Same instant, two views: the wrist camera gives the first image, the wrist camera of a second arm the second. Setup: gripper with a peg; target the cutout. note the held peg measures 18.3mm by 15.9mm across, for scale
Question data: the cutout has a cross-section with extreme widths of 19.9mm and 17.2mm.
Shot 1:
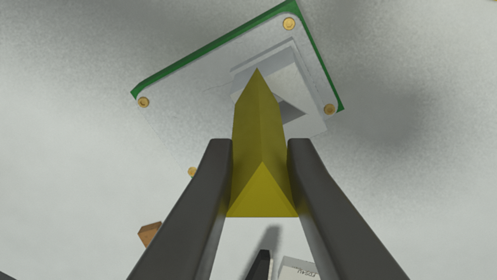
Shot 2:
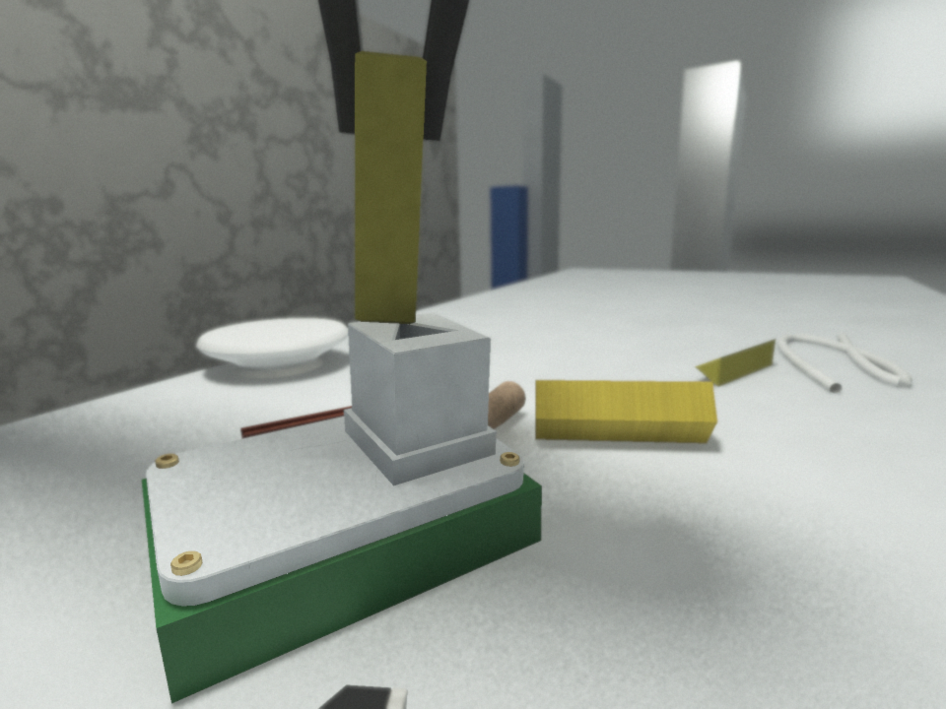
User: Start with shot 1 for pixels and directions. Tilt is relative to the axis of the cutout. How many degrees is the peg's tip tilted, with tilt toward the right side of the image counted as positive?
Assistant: -3°
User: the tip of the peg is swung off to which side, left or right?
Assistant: left
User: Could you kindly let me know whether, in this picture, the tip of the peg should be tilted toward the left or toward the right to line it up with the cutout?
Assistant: The tip should be tilted toward the right.
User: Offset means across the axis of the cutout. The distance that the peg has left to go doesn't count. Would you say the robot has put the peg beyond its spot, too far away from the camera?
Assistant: No
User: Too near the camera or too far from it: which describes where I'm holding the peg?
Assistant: Too near the camera.
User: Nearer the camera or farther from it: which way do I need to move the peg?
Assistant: Farther from it.
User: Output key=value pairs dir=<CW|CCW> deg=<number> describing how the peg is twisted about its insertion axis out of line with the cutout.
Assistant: dir=CW deg=28
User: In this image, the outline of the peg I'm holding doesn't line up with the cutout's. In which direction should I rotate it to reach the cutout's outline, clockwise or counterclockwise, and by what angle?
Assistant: Counterclockwise, 28°.
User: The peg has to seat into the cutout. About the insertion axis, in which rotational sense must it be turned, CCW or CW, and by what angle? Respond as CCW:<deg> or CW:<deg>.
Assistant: CCW:28
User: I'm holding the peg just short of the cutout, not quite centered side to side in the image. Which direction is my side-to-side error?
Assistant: Leftward.
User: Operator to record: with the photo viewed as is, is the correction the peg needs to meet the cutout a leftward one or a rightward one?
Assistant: Rightward
